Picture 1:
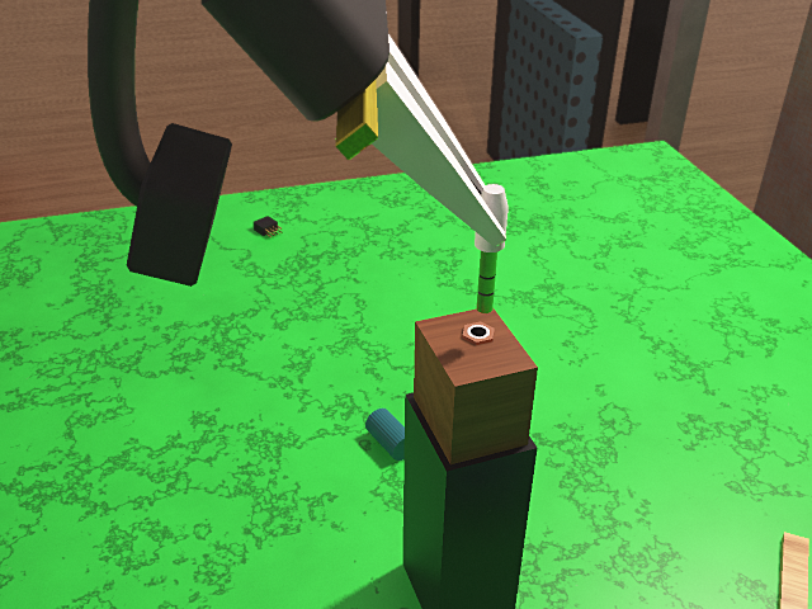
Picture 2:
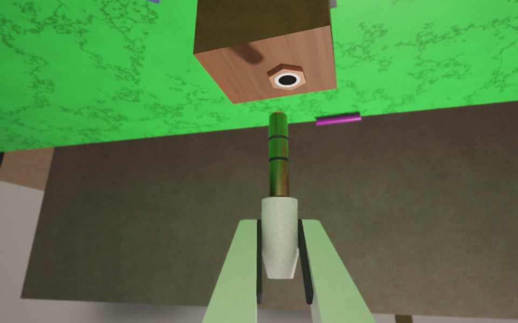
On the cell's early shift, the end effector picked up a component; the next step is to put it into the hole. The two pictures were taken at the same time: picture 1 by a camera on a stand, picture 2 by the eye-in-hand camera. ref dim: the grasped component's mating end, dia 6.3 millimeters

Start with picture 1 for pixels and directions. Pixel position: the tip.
(484, 310)

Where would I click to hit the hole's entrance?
(478, 331)

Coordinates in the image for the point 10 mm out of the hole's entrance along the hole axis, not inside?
(480, 311)

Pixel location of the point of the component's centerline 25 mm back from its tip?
(488, 256)

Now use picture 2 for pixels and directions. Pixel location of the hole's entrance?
(287, 80)

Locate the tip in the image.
(278, 114)

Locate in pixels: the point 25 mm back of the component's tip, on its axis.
(279, 184)

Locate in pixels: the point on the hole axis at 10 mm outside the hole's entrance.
(288, 105)

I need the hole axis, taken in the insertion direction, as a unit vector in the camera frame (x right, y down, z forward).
[0.00, -0.95, 0.31]

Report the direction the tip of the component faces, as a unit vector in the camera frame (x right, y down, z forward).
[0.01, -0.95, 0.31]

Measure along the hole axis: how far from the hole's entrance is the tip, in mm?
13 mm

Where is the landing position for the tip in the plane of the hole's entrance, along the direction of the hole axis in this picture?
(277, 81)

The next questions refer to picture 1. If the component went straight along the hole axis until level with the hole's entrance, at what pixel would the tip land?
(482, 337)

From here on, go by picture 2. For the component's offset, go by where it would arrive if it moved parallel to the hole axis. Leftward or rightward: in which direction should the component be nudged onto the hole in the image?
Rightward

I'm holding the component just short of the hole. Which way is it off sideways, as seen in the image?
Left.

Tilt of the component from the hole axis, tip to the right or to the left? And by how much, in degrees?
right, 0.2°

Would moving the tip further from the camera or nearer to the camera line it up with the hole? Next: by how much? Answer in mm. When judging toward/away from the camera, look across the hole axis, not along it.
nearer, 1 mm
